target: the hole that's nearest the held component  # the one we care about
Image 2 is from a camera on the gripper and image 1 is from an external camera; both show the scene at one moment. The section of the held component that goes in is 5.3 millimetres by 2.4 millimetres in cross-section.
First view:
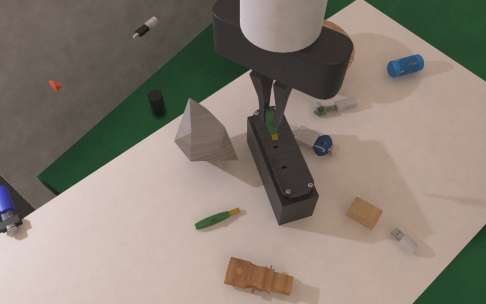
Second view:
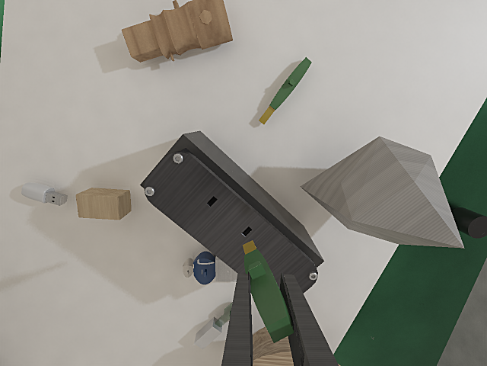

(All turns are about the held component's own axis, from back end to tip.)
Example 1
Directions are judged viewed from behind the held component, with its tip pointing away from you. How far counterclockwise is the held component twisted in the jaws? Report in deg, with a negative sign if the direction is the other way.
25
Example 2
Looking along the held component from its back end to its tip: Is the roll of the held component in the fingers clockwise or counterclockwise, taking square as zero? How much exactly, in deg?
25 deg counterclockwise
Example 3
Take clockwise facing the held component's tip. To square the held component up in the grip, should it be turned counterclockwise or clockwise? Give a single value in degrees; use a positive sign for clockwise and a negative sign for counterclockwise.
-25
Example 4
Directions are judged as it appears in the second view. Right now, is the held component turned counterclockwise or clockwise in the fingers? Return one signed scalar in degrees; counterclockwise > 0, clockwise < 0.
25
